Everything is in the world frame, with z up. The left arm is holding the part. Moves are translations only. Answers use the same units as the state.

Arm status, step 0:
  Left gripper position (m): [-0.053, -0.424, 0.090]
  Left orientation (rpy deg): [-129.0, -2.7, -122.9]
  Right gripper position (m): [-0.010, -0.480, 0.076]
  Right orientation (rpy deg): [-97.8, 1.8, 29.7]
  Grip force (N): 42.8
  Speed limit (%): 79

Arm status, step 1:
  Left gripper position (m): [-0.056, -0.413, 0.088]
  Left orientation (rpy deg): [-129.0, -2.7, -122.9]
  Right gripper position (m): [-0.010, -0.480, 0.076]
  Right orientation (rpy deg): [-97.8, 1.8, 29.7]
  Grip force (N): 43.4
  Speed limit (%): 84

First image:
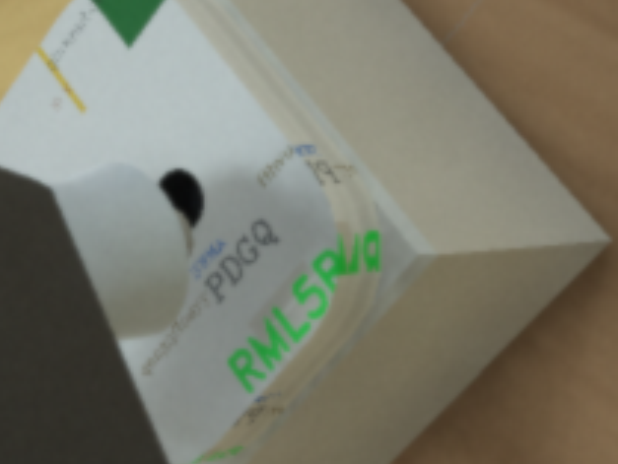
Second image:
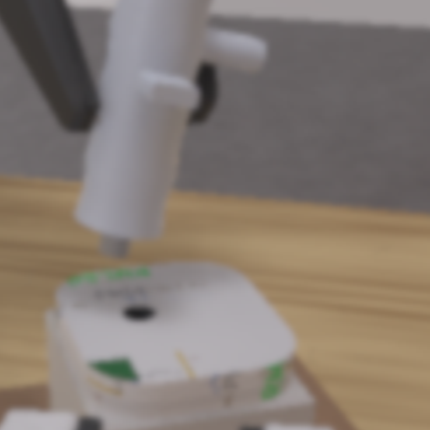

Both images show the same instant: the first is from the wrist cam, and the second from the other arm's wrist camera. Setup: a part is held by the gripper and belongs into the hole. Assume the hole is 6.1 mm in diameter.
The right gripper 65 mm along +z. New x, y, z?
[-0.010, -0.480, 0.141]

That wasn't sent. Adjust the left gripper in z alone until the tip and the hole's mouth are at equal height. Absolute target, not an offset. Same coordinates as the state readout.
[-0.056, -0.413, 0.079]

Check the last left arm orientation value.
[-129.0, -2.7, -122.9]

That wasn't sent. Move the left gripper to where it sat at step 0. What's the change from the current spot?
[0.003, -0.011, 0.002]
